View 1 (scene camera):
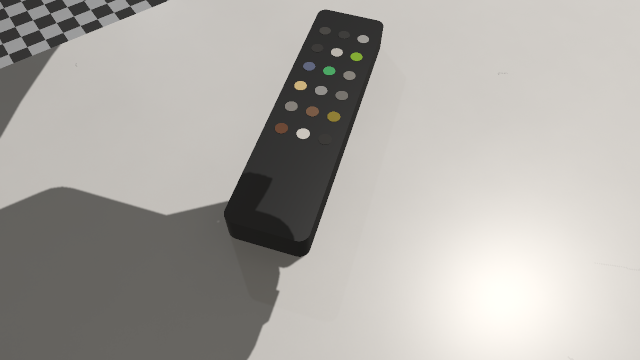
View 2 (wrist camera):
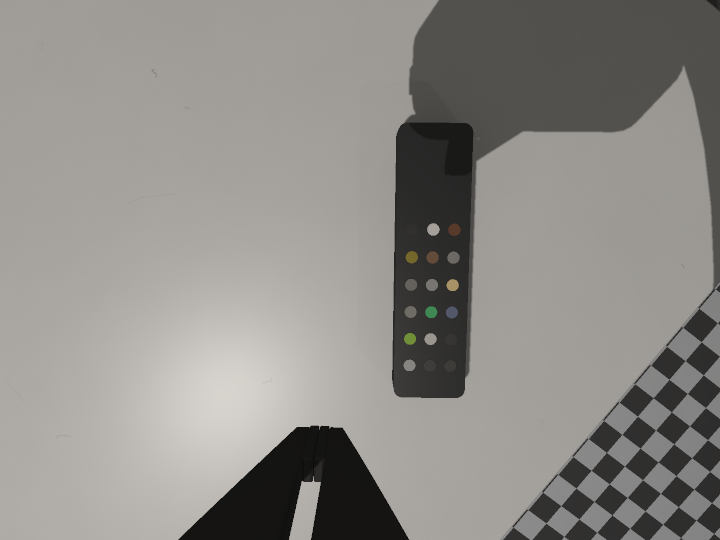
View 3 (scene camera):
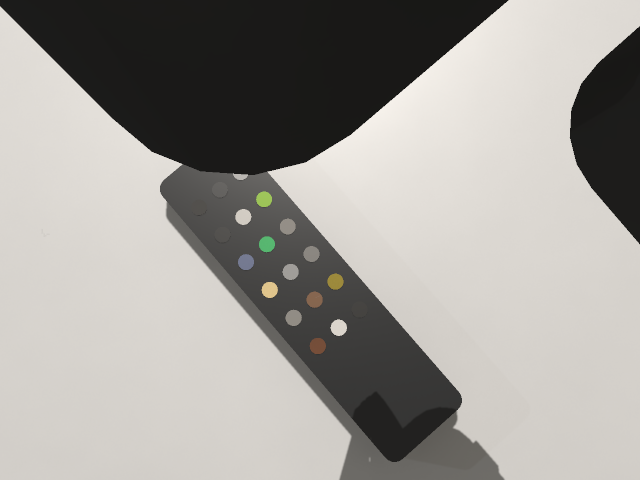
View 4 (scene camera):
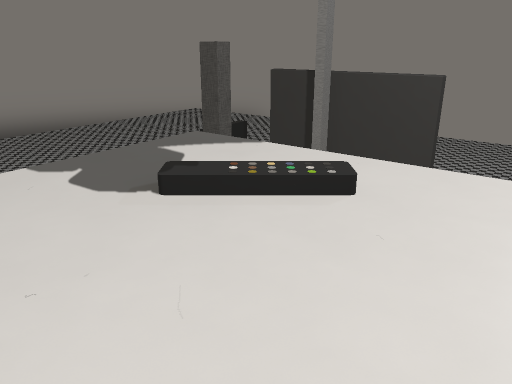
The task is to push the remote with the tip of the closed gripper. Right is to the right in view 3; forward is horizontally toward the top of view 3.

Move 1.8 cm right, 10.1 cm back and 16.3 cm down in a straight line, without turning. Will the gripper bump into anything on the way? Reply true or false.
false
